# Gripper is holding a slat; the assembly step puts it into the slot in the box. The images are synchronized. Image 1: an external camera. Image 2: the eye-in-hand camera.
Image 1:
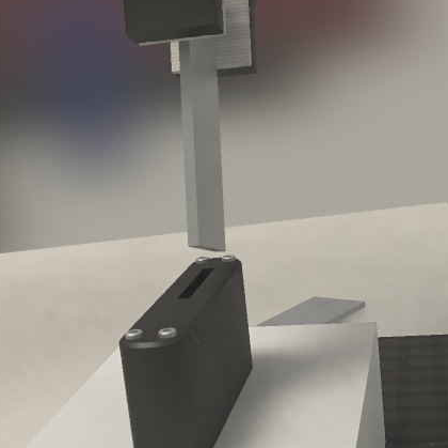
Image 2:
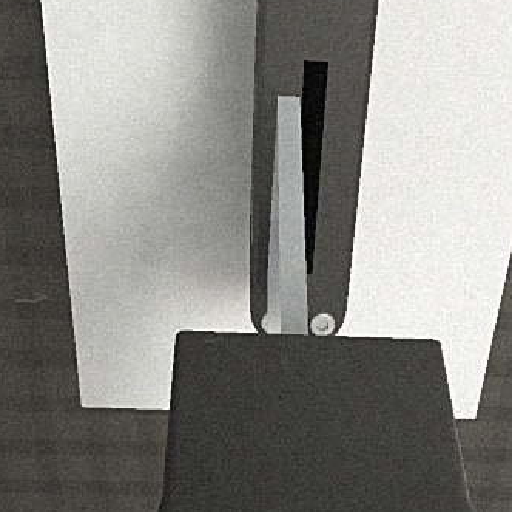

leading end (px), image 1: [207, 249]
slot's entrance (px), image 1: [196, 282]
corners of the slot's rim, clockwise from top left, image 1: [203, 268], [215, 267], [189, 298], [176, 298]
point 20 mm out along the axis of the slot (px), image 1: [188, 211]
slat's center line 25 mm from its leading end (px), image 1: [203, 158]
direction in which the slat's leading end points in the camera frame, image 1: [0.05, 1.00, -0.04]
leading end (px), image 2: [282, 197]
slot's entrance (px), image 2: [308, 174]
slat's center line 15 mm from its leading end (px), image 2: [283, 269]
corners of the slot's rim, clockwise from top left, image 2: [304, 60], [328, 61], [312, 274], [291, 273]
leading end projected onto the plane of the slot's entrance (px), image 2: [280, 173]
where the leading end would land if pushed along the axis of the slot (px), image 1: [211, 281]
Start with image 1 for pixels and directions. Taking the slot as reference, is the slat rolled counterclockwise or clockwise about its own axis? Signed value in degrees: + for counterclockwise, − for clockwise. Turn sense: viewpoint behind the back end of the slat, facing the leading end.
0.0
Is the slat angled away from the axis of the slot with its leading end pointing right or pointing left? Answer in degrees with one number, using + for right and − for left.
-3.9
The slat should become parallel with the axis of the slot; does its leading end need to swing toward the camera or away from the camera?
away
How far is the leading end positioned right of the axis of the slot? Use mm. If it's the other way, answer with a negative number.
4.1
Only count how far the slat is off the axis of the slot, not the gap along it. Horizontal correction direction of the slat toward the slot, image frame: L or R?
L
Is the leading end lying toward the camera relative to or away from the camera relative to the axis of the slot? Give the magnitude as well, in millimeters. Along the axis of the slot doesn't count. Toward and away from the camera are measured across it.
1.1 mm toward
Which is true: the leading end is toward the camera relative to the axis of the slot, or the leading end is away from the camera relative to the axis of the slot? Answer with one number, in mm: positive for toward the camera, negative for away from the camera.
1.1
